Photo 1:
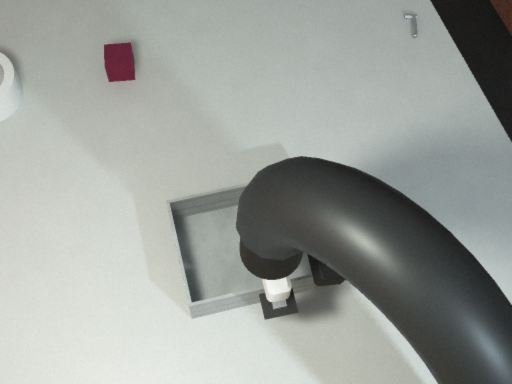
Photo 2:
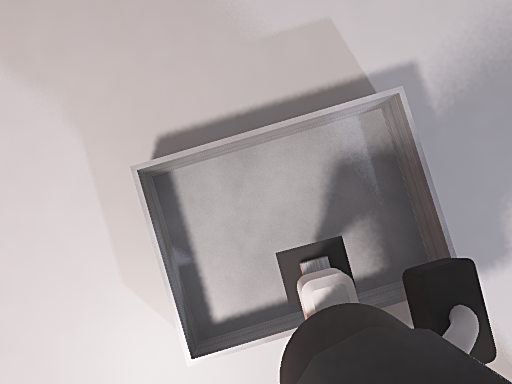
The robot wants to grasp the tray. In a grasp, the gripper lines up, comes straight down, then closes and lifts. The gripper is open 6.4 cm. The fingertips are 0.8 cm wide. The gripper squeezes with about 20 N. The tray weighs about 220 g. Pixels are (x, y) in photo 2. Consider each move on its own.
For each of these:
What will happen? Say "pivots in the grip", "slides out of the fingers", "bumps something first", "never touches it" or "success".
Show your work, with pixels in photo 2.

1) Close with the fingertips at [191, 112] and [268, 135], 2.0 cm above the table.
Way in: a finger hits the tray at [270, 125].
Answer: bumps something first

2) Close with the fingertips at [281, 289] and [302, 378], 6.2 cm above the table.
Way in: clear.
Between the pads: nothing. They close 0.2 cm short of it.
Answer: never touches it

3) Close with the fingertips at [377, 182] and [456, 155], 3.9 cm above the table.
Way in: clear.
The fingers overlap it by 2.1 cm from their tips.
Width at the pads: 0.4 cm
Once gripped, the pads press on it head-on.
Weight: about 220 g
Center of mass: [292, 223], 10.2 cm horizontally from the middle of where it's gripped
The pads can hold that.
Answer: success
